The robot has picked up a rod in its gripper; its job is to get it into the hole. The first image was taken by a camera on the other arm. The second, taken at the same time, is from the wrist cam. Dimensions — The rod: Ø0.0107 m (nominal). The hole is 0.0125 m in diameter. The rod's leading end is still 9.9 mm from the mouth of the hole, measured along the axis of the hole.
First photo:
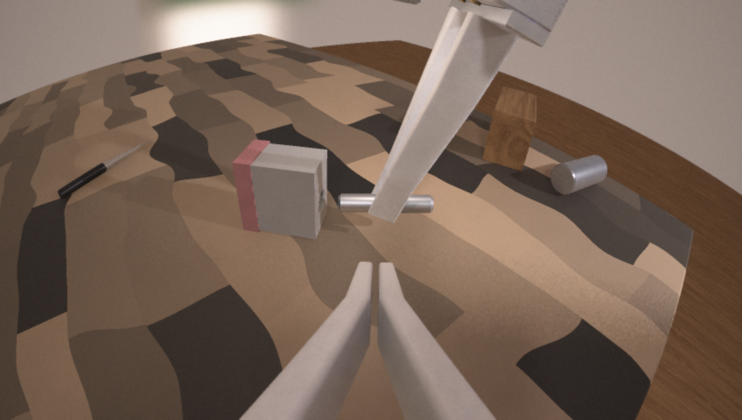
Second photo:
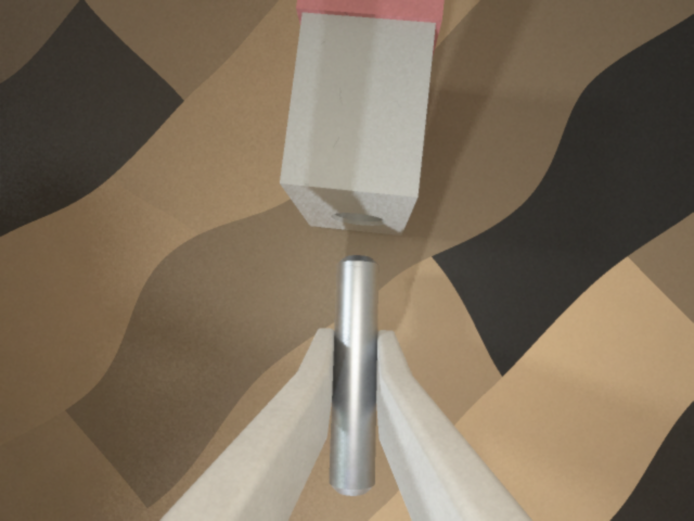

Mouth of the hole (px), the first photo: [321, 201]
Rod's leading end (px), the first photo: [338, 202]
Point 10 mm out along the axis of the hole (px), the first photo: [338, 203]
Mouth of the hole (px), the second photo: [358, 219]
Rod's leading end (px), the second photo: [357, 258]
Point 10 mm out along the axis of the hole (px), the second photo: [354, 258]
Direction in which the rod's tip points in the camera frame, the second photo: [0.03, -0.98, 0.19]
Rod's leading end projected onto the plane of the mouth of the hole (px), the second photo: [362, 220]
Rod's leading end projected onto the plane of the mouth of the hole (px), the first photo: [322, 200]
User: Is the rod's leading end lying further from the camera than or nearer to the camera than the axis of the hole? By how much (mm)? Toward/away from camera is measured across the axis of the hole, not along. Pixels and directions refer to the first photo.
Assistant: 0.9 mm further
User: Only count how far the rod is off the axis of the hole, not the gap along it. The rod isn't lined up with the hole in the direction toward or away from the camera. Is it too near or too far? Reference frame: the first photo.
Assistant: Too far
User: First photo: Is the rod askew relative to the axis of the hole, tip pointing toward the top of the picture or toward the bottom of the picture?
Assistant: Down
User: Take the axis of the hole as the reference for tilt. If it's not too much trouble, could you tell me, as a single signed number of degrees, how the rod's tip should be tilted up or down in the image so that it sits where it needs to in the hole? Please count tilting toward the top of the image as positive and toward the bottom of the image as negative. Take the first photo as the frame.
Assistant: +7°
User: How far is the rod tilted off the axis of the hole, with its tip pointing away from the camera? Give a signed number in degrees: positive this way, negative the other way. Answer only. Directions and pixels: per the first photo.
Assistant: -1
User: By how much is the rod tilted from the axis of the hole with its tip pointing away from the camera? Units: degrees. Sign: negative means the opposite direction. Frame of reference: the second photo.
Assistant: 6
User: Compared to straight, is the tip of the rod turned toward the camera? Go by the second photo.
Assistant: No
